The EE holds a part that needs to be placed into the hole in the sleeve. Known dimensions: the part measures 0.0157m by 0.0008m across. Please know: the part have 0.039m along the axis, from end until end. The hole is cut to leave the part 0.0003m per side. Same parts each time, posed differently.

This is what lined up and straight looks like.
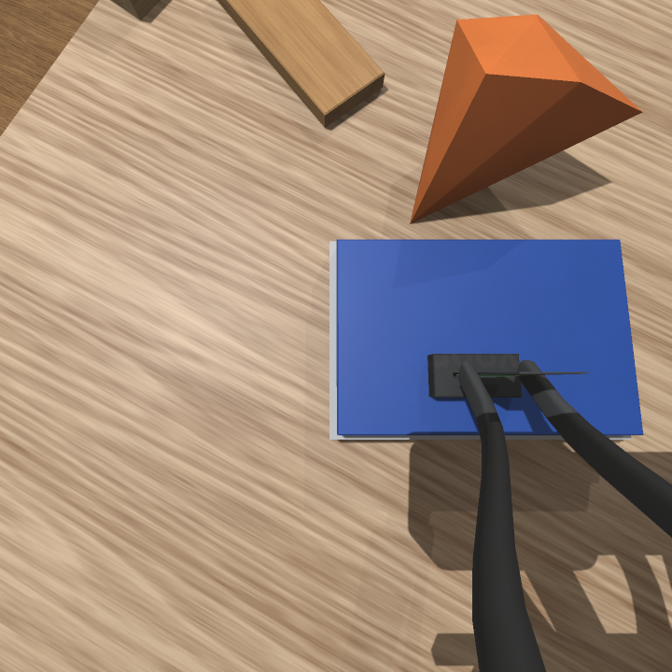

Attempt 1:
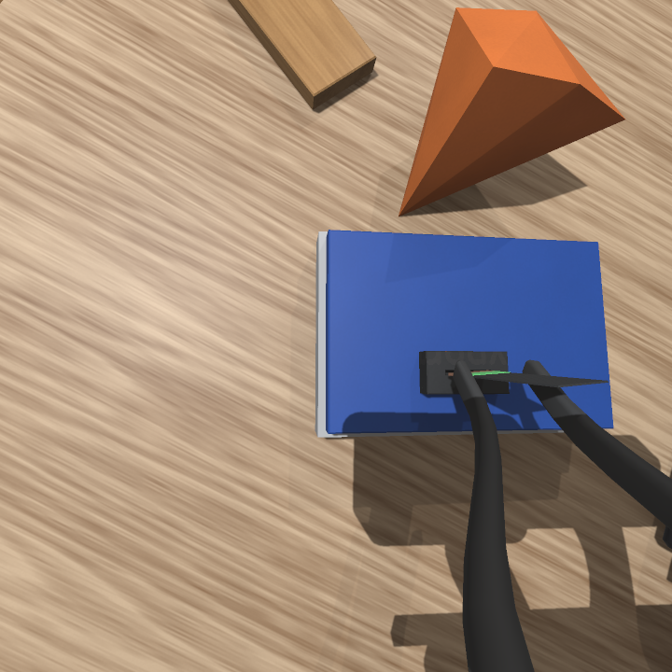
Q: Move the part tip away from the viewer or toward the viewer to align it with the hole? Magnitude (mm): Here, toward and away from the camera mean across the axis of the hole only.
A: away, 1.7 mm
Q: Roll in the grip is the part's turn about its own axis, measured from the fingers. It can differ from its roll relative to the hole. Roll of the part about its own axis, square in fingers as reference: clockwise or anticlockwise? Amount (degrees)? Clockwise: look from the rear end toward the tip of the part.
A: anticlockwise, 2°
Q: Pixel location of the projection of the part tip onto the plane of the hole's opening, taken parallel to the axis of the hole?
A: [463, 372]
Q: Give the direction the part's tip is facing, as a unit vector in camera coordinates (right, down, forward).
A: [-0.30, 0.05, 0.95]

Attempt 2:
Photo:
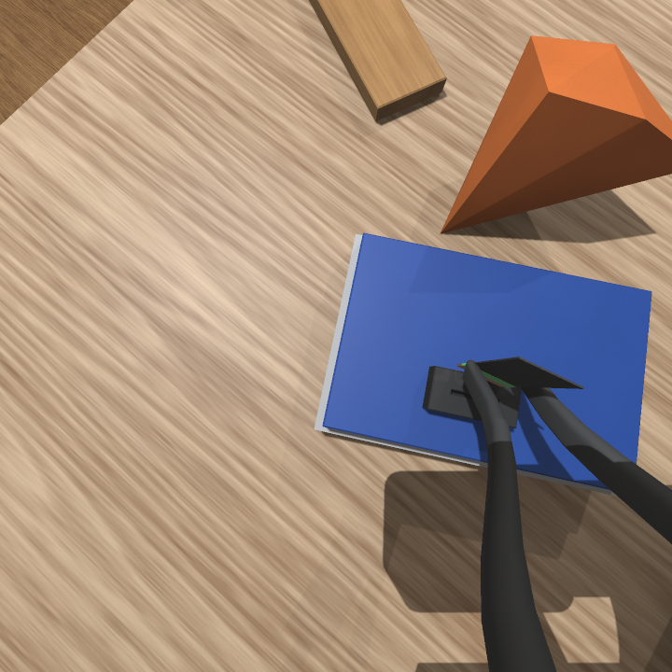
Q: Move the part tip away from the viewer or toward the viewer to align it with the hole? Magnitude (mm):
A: toward, 1.1 mm
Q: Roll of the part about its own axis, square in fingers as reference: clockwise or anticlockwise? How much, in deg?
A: clockwise, 26°
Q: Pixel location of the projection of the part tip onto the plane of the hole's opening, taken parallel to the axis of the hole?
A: [478, 375]
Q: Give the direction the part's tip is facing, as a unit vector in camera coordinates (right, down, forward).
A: [0.00, 0.14, 0.99]

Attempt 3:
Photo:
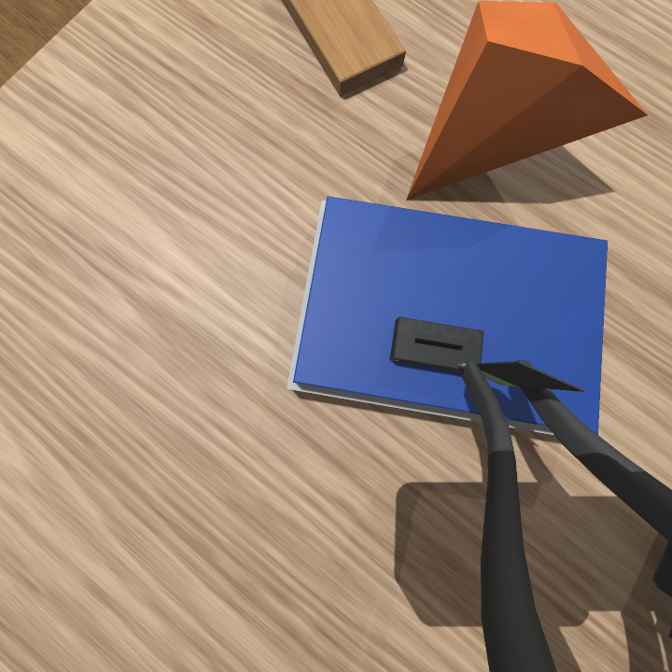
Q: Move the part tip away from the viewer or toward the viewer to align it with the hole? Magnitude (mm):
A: toward, 10.5 mm
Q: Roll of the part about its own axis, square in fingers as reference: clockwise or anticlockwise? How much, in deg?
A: clockwise, 24°
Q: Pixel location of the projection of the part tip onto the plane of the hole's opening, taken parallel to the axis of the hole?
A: [478, 374]
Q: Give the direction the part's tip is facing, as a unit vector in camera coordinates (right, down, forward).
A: [0.01, 0.11, 0.99]

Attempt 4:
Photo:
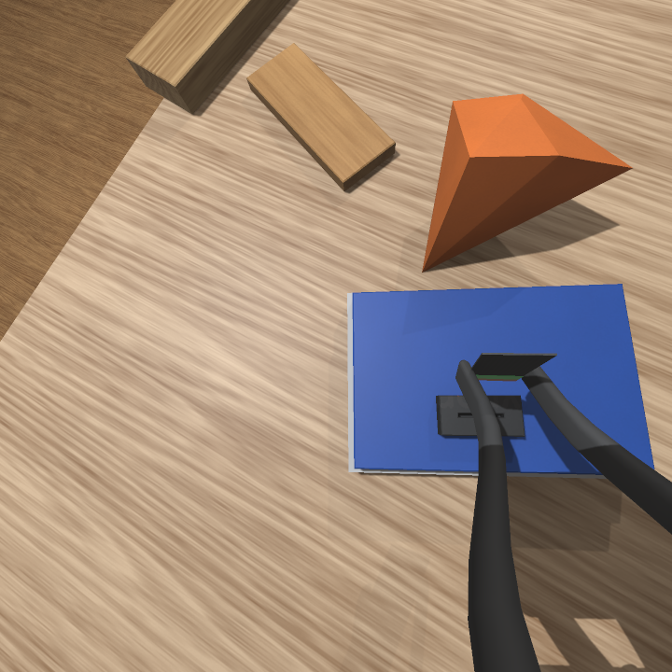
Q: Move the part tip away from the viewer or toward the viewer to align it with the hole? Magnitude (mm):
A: away, 0.5 mm
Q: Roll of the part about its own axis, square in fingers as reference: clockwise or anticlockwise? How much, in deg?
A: clockwise, 4°
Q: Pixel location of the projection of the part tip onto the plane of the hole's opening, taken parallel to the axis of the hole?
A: [475, 382]
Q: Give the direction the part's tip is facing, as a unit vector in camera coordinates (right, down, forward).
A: [0.25, 0.28, 0.93]

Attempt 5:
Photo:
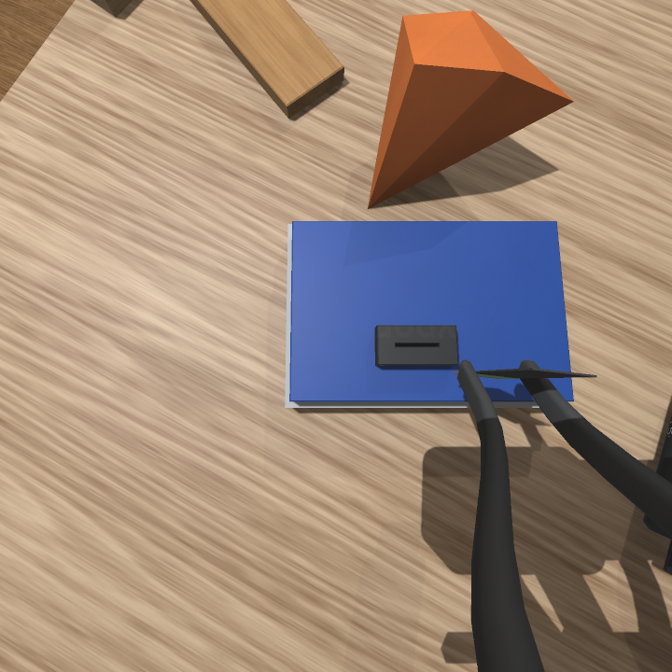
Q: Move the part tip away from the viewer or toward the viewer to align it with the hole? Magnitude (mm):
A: toward, 14.6 mm
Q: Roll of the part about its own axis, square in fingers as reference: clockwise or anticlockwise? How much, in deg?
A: clockwise, 6°
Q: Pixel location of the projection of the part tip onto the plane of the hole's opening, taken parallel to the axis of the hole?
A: [464, 375]
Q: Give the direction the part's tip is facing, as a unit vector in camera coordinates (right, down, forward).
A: [-0.10, 0.14, 0.99]

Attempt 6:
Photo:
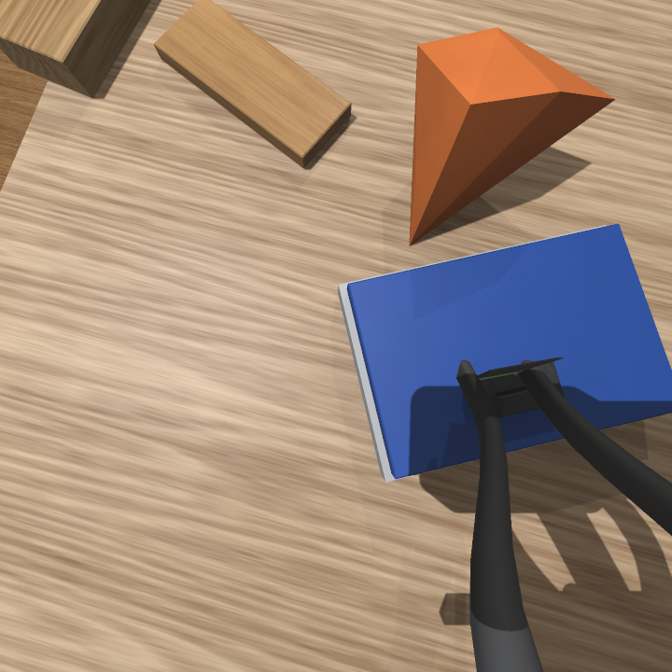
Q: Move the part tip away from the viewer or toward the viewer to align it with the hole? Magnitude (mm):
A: away, 12.0 mm
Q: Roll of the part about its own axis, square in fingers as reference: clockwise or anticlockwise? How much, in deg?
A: anticlockwise, 10°
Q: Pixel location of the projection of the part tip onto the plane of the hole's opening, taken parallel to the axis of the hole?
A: [483, 377]
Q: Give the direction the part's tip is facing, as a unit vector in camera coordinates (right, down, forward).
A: [0.21, 0.20, 0.96]

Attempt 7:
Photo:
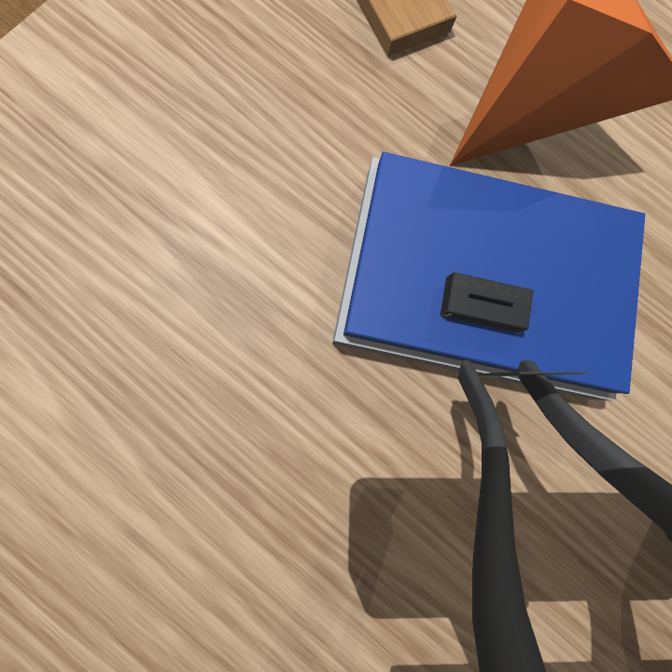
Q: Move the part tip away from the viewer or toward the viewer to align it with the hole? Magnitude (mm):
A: away, 12.3 mm
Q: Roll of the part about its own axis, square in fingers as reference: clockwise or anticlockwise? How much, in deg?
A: 0°
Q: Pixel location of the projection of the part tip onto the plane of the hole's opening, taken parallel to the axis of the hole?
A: [476, 375]
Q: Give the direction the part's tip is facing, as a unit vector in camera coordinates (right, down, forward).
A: [0.00, 0.14, 0.99]
